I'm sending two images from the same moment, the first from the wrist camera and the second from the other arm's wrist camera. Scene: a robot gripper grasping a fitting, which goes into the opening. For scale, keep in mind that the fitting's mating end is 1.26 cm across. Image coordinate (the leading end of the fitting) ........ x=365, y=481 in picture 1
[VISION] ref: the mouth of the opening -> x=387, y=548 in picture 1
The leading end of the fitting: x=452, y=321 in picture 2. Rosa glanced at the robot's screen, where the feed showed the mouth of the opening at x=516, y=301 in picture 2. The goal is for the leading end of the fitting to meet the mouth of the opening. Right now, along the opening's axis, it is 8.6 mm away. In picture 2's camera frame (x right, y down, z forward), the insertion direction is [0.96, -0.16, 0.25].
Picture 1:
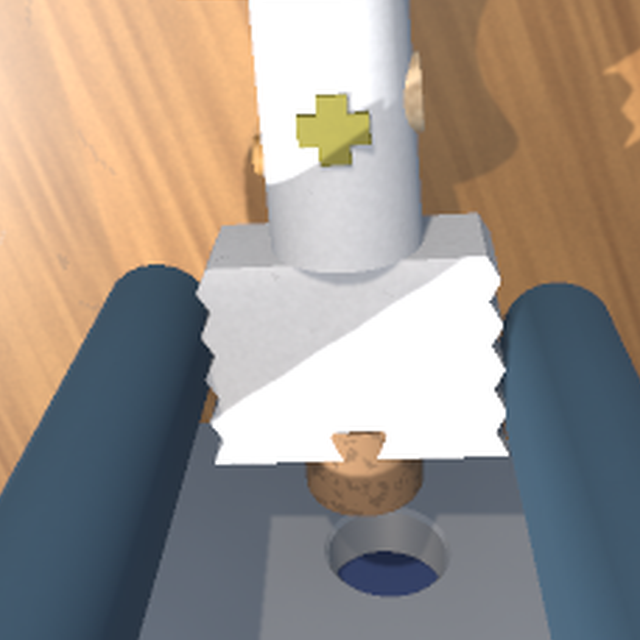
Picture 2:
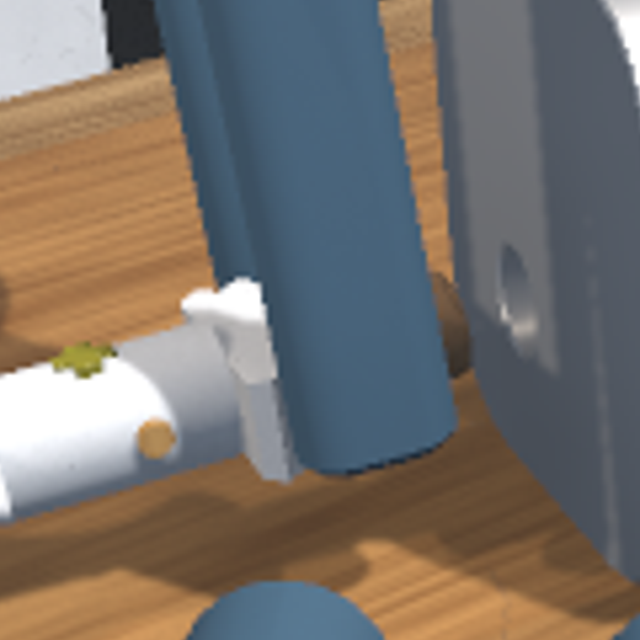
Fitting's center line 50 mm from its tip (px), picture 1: x=331, y=31
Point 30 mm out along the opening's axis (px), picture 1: x=387, y=306
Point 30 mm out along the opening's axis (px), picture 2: x=267, y=348
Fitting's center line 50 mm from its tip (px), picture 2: x=28, y=442
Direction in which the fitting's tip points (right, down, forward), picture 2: [0.93, -0.23, 0.28]
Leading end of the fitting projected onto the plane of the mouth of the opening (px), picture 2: x=522, y=308
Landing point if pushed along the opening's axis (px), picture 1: x=366, y=547
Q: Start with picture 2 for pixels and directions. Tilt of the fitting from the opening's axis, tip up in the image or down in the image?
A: Up
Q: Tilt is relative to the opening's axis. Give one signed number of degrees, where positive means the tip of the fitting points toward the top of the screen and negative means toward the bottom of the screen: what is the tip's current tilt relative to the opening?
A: 5
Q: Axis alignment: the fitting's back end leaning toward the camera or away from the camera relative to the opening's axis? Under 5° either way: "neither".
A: neither
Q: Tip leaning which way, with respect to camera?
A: Away from the camera.
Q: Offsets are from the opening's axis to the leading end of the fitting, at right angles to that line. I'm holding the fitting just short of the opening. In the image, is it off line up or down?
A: down
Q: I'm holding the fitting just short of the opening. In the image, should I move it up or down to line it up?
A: up
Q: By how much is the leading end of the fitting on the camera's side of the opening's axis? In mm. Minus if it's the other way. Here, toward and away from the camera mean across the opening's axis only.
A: 2.1
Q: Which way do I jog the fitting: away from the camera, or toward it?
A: away
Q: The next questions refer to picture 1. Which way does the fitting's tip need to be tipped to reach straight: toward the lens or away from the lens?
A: Away from the lens, by 4°.
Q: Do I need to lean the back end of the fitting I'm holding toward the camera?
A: Yes.
